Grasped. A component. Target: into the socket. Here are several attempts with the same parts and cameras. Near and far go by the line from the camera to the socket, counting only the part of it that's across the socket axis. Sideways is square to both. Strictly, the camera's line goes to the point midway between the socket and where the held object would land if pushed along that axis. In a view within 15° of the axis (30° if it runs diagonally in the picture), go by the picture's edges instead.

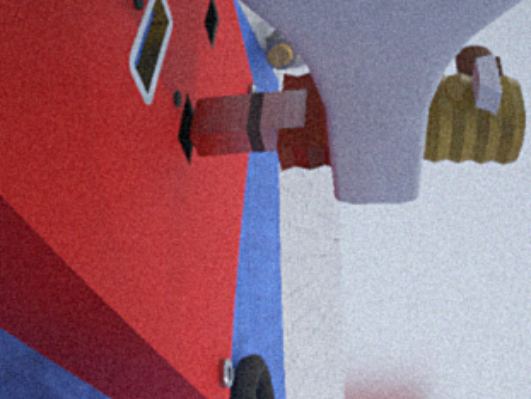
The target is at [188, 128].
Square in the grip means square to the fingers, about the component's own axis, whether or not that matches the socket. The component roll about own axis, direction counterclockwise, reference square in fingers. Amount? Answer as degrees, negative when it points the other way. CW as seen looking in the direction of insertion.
0
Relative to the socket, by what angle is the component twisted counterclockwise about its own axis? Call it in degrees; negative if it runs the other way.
0

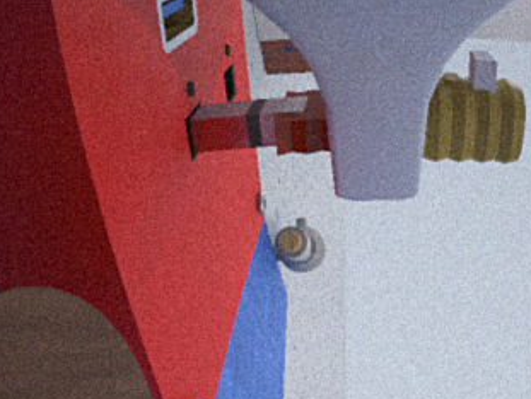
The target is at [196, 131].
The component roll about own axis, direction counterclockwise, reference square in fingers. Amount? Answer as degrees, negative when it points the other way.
-30
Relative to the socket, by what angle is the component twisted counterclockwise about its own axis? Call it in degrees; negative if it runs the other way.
0

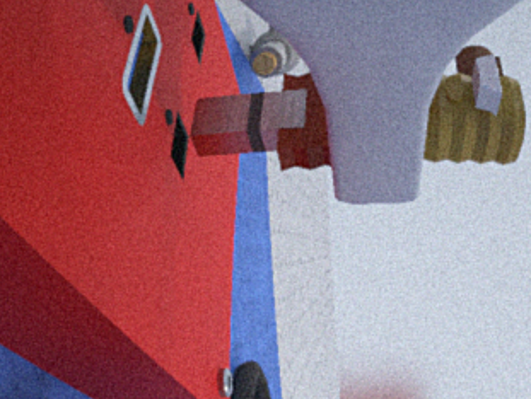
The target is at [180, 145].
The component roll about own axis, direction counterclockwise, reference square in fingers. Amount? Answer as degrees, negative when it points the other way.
0
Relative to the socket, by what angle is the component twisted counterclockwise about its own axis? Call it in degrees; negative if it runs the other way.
0

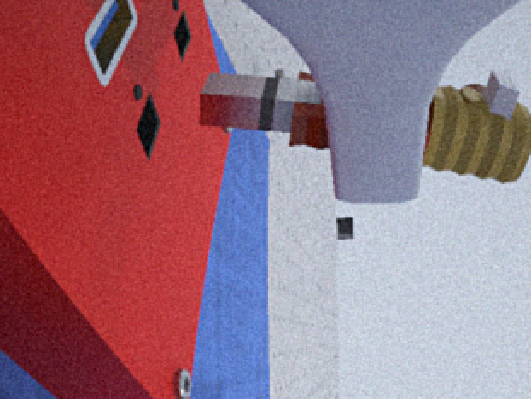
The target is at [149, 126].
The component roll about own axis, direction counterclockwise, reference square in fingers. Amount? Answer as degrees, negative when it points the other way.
-21
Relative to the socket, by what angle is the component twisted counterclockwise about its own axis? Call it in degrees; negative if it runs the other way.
-13

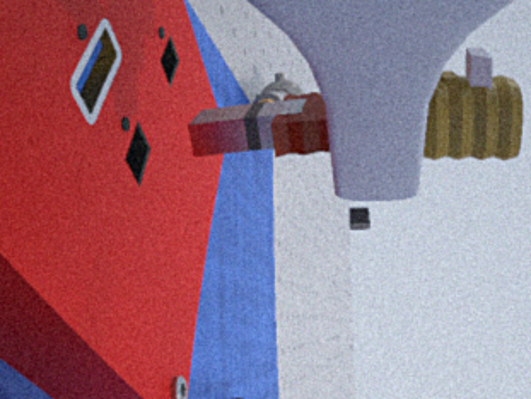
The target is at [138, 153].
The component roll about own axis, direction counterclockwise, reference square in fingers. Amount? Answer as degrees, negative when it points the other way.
-31
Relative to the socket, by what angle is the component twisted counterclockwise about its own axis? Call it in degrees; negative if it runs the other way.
-24

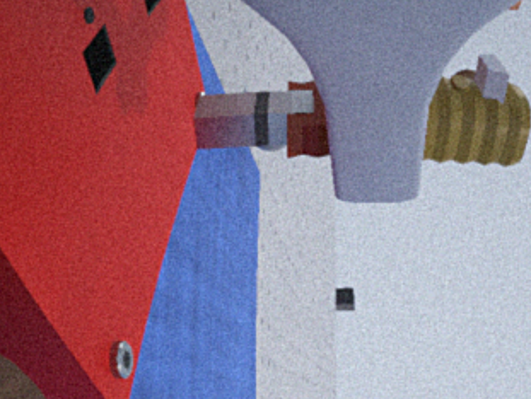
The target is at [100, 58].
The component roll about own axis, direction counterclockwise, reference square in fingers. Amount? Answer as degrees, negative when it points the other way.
-21
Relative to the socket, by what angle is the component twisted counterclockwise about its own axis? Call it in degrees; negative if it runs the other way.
-5

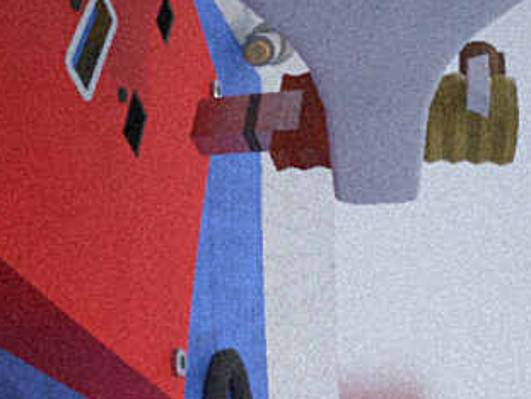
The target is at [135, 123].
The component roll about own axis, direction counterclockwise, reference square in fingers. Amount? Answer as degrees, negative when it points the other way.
+4
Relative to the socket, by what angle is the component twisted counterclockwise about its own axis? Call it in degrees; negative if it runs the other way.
+4

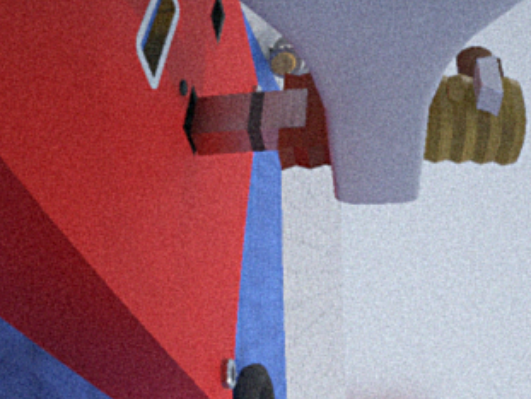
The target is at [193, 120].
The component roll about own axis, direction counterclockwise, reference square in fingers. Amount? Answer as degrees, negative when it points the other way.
0
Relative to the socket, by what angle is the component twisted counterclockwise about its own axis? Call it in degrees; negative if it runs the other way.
+2
